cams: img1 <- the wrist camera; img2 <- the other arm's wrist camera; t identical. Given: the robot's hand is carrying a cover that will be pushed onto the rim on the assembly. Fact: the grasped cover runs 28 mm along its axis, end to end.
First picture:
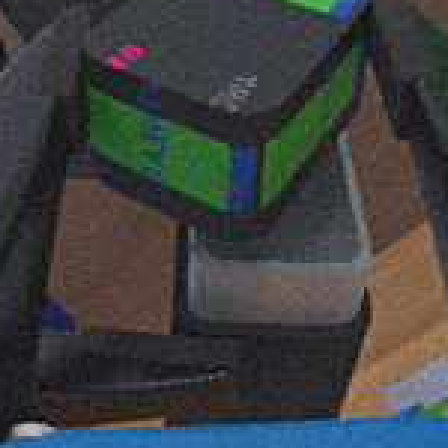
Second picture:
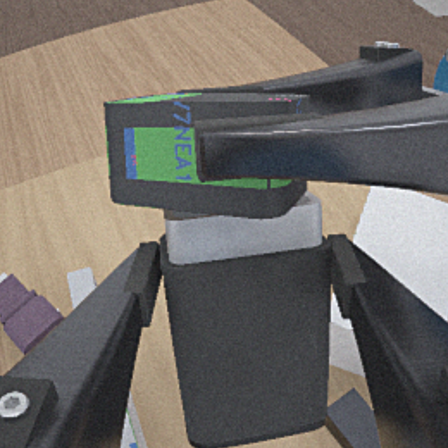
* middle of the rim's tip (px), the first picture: (276, 184)
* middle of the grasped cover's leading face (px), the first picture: (234, 134)
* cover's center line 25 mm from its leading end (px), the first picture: (240, 26)
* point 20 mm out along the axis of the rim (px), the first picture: (289, 98)
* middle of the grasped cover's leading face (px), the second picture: (210, 193)
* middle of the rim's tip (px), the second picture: (237, 199)
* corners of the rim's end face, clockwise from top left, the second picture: (161, 196), (294, 181), (326, 202), (164, 222)
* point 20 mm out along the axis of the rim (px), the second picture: (232, 136)
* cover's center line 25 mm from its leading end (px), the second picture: (208, 108)
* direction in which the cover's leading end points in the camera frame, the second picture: [0.02, 0.95, 0.32]
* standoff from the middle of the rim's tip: 4.7 mm
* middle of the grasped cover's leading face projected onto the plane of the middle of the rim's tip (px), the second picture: (212, 209)
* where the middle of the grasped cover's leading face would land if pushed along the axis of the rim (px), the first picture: (232, 153)
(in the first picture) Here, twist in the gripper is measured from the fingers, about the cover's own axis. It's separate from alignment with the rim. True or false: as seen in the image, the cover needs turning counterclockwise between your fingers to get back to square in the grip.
True
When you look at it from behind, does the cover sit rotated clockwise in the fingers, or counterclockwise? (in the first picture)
clockwise
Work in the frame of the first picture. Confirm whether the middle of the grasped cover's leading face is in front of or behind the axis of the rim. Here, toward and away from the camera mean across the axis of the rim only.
behind
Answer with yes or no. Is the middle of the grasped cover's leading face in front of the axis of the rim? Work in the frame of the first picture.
no
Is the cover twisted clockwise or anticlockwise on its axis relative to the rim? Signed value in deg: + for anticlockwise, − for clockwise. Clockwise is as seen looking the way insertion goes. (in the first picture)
-31
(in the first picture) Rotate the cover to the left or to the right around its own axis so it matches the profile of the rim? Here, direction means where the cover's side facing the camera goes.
right
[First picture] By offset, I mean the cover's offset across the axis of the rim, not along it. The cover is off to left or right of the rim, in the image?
Left
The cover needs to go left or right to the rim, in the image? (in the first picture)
Right
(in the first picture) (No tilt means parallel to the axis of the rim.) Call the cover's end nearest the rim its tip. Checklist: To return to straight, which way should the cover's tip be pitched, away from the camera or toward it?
The tip should be pitched 3° toward the camera.
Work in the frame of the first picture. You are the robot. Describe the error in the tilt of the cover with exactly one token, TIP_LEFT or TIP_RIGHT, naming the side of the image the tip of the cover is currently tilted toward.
TIP_RIGHT
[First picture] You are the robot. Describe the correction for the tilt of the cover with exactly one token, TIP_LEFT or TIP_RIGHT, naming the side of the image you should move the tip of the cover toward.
TIP_LEFT
